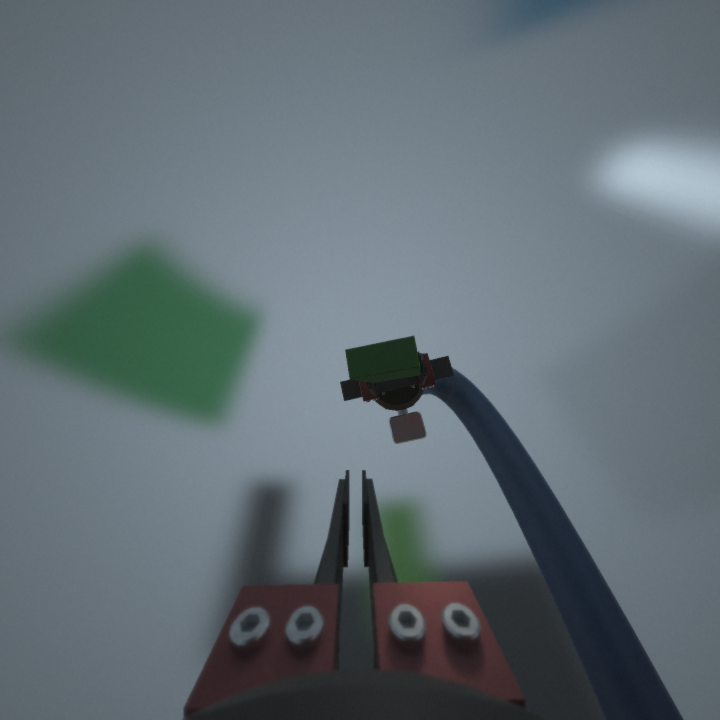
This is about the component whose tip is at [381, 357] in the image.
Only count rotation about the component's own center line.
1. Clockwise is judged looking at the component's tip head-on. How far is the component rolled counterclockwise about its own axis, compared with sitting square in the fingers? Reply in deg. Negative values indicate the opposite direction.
-4

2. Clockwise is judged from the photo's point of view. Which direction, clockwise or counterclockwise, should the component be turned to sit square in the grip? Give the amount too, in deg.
4 deg counterclockwise

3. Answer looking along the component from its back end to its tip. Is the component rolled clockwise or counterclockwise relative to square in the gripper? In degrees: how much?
4 deg counterclockwise
